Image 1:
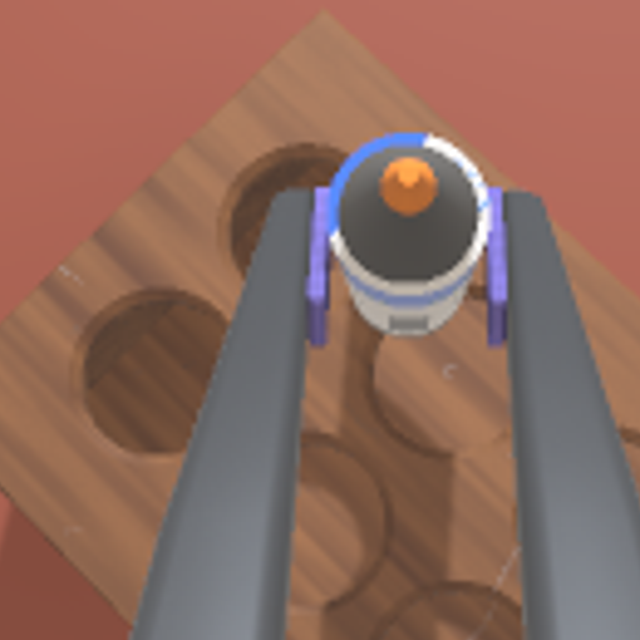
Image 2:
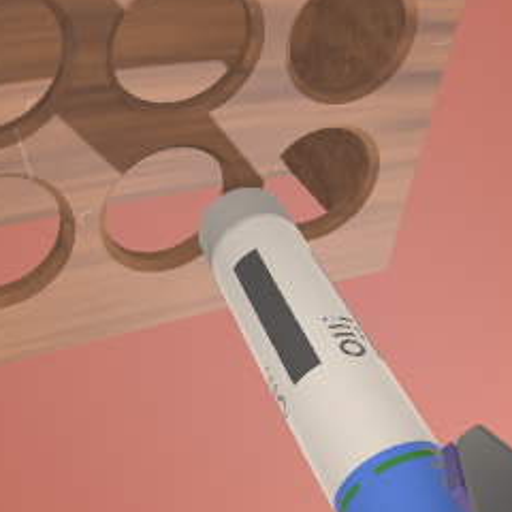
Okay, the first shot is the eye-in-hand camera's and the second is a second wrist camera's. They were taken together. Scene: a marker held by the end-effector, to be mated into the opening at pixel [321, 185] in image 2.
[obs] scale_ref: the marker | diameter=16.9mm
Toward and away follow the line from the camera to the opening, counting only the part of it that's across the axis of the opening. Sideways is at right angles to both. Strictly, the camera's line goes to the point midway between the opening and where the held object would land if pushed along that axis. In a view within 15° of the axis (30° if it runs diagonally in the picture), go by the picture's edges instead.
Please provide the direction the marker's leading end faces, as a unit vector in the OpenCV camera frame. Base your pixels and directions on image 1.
[-0.02, 0.11, 0.99]
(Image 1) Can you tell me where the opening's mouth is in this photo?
[304, 228]
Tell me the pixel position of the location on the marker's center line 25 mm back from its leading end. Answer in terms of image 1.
[408, 266]
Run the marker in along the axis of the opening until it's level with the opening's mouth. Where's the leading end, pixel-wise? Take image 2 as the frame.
[237, 220]
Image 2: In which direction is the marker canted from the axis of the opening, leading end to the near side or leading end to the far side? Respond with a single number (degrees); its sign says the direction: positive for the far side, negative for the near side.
6
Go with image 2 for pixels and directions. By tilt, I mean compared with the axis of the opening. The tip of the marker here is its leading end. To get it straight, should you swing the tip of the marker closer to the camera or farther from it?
closer
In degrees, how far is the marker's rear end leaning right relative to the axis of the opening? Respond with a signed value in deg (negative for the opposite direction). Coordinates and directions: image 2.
-5
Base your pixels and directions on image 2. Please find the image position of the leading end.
[240, 223]
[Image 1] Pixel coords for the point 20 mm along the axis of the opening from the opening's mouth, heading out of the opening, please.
[285, 195]
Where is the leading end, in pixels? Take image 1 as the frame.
[407, 282]
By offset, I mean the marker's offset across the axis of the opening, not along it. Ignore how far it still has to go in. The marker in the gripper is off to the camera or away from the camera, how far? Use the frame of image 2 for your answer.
To the camera, 7.5 mm.
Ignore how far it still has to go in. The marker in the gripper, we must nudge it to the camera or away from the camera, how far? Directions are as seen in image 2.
Away from the camera, 7.5 mm.
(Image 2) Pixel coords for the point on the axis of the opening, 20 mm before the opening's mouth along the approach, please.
[376, 244]
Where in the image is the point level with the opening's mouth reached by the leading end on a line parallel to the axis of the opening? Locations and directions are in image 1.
[408, 283]
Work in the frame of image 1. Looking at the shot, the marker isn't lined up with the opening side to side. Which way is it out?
Right
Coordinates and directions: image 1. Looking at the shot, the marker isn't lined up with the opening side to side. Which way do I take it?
Left
